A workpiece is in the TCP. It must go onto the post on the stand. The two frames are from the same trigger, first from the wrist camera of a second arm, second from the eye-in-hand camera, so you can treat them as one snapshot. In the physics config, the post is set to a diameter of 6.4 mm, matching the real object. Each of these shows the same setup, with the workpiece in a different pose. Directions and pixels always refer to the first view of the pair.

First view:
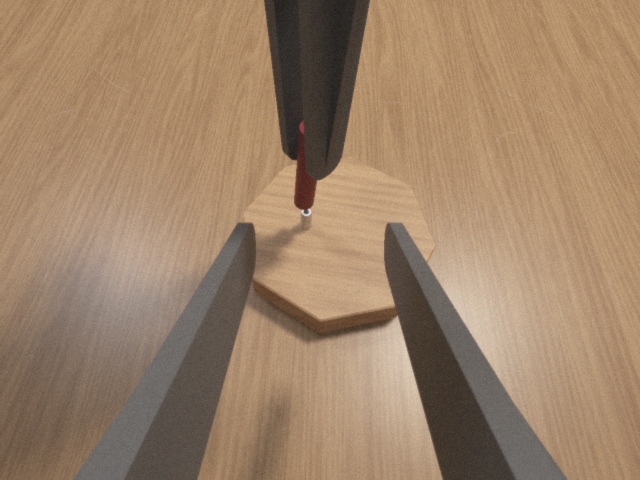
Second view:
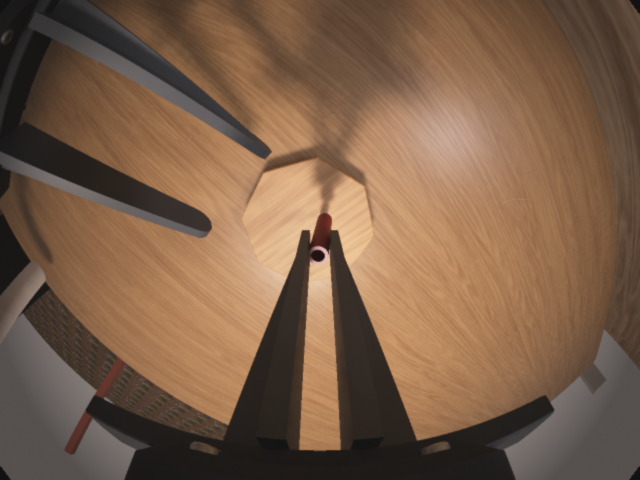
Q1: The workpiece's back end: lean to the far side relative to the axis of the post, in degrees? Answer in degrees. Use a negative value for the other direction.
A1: -3.1

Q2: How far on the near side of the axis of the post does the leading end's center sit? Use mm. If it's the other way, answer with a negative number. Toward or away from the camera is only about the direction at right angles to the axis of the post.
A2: 1.1

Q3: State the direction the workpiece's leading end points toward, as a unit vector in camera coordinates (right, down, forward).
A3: [-0.10, 0.48, 0.87]

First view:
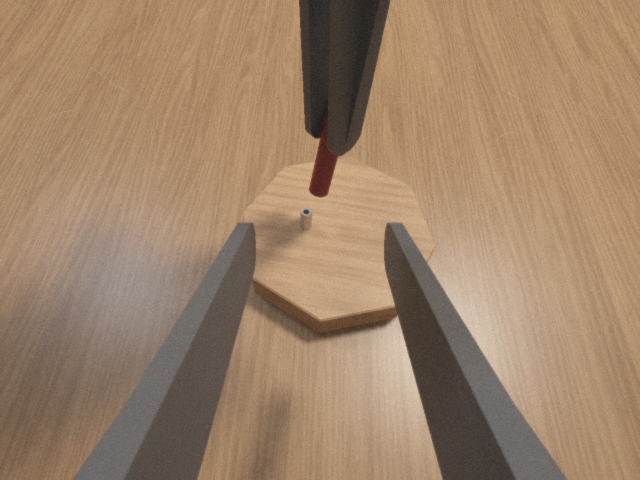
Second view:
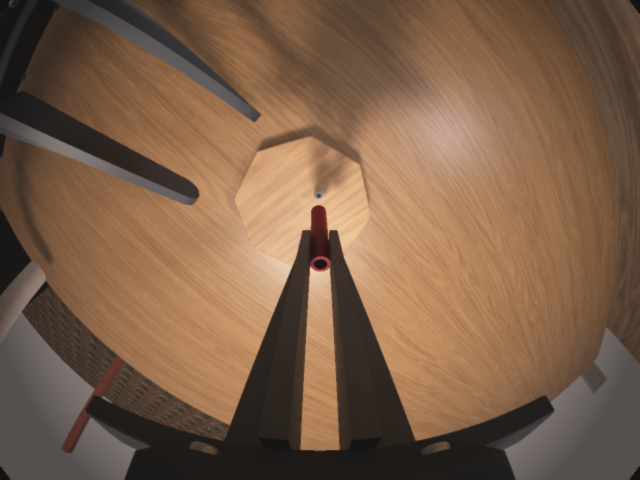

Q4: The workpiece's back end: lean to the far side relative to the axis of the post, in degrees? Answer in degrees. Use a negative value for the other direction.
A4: 10.1

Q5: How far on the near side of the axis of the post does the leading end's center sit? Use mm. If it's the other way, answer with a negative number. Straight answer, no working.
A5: -5.8

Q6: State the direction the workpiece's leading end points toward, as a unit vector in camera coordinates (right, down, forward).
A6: [-0.19, 0.65, 0.73]

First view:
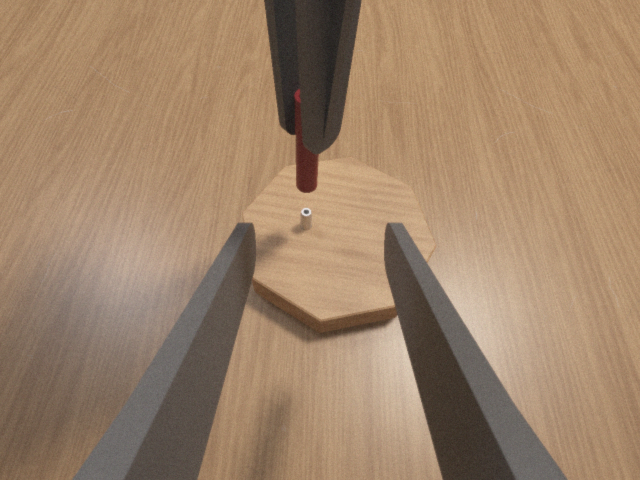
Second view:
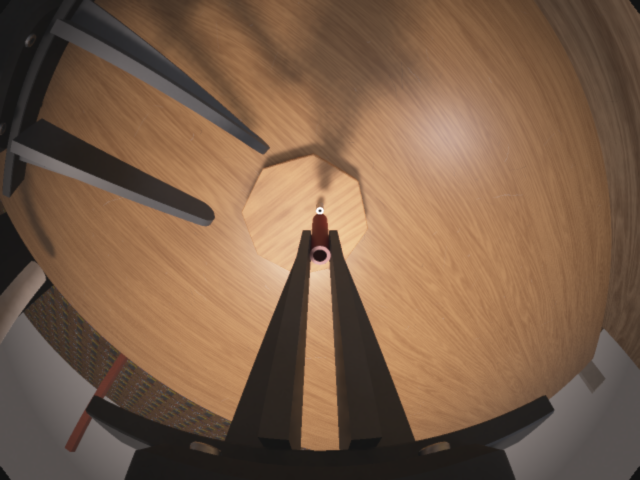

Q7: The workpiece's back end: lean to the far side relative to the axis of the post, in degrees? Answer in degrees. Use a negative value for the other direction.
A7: 0.0

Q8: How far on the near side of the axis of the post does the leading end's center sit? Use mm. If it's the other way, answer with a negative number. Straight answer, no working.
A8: 0.0

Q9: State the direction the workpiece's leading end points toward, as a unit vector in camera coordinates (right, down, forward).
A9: [-0.04, 0.53, 0.85]

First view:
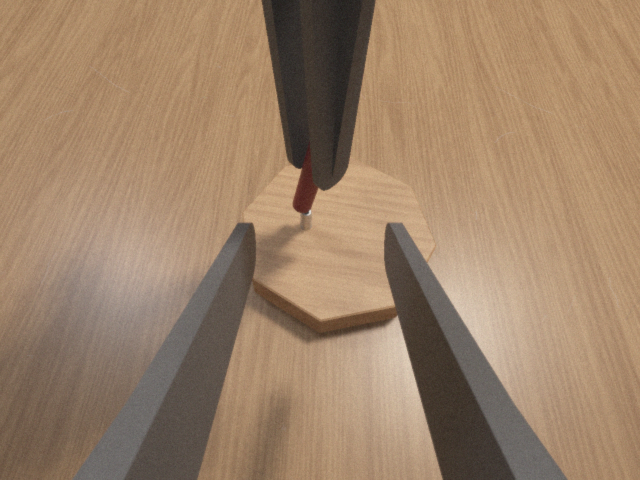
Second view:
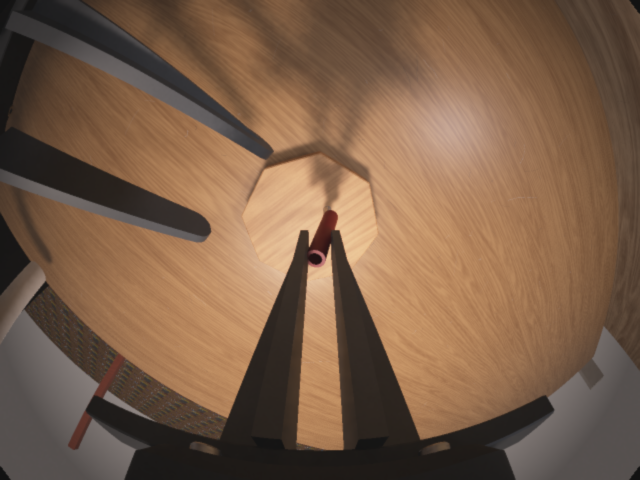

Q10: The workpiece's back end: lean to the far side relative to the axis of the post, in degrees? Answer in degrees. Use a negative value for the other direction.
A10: -5.8

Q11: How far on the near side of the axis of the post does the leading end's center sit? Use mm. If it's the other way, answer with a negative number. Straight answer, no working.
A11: -0.4

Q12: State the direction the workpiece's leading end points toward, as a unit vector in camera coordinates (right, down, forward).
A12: [-0.20, 0.43, 0.88]

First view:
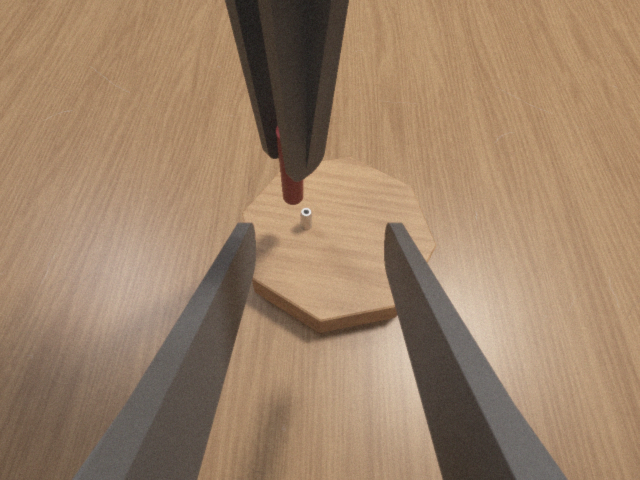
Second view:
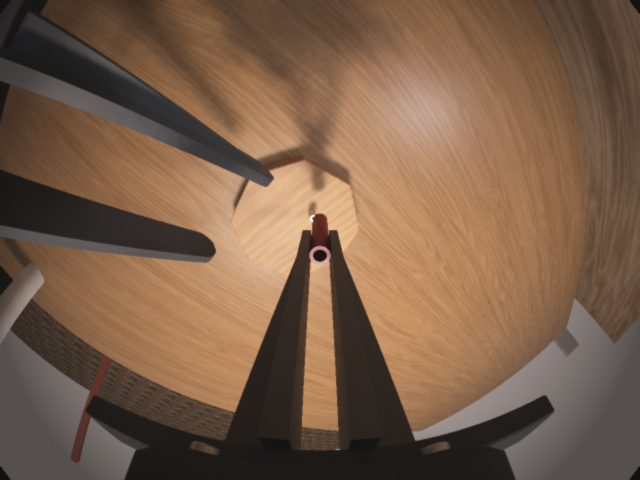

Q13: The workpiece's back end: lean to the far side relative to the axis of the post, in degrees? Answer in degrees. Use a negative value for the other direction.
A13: -10.3

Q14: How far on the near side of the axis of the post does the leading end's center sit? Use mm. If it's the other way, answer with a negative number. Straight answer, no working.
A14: 2.3

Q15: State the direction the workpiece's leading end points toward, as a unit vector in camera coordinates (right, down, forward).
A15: [-0.04, 0.36, 0.93]

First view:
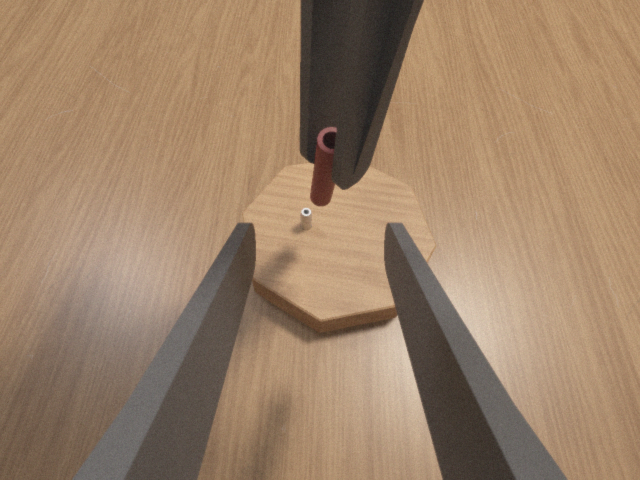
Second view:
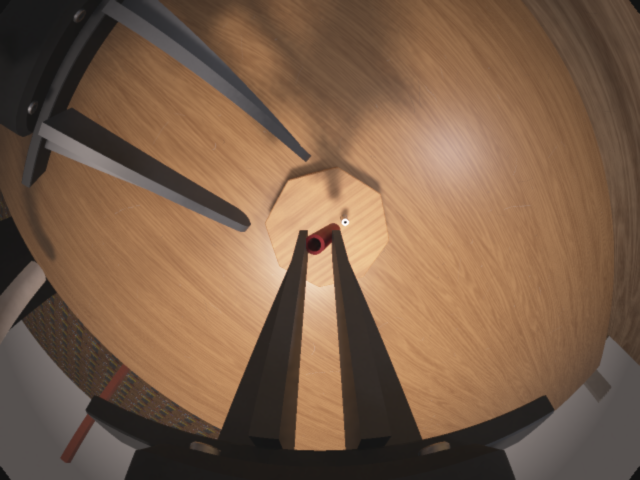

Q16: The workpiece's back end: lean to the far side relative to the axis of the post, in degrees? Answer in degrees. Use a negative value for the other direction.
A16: -15.7

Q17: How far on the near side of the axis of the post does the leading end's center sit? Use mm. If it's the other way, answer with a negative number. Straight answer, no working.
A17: 8.0

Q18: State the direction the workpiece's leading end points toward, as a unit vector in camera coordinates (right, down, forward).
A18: [-0.07, 0.27, 0.96]
